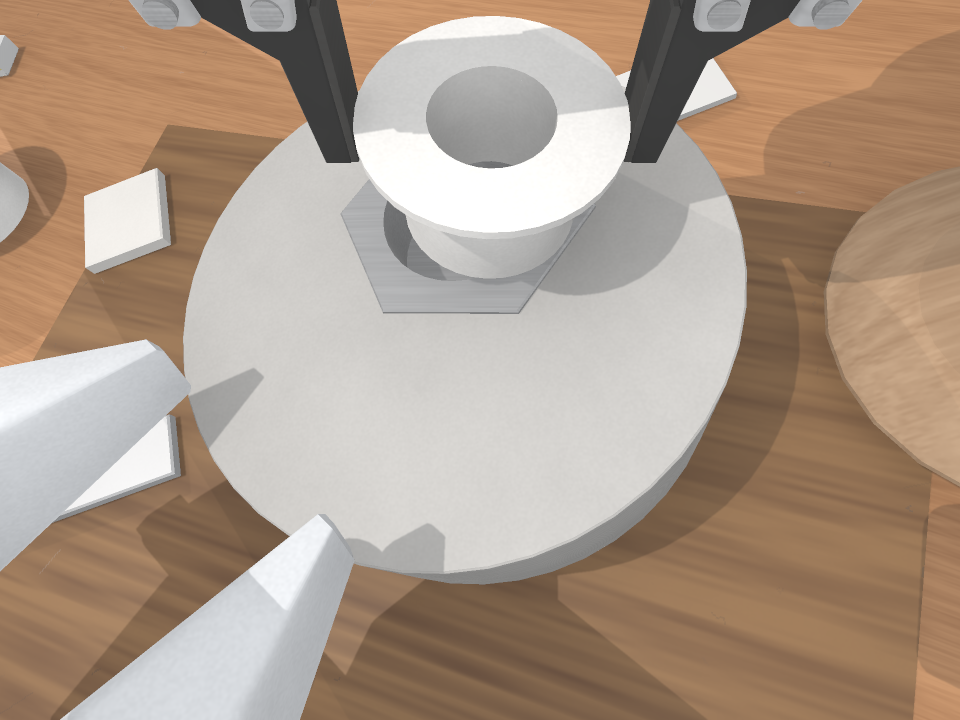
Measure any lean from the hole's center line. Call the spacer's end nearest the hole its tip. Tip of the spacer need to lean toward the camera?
Yes

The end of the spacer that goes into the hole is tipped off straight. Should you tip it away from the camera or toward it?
toward

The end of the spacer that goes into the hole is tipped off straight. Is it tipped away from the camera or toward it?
away

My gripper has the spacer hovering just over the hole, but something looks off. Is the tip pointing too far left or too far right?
Too far left.

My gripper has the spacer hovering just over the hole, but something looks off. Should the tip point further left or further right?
Further right.

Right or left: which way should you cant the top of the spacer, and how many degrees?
Left, 10.8 degrees

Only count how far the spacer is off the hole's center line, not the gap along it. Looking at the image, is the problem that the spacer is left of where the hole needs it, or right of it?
It's right of it.

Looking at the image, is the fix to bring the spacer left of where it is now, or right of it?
The fix is to bring it left.

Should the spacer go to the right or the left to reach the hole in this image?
The left

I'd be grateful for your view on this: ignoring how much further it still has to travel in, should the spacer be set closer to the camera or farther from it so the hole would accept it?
farther

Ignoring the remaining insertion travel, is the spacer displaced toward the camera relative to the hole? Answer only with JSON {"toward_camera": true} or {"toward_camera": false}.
{"toward_camera": true}
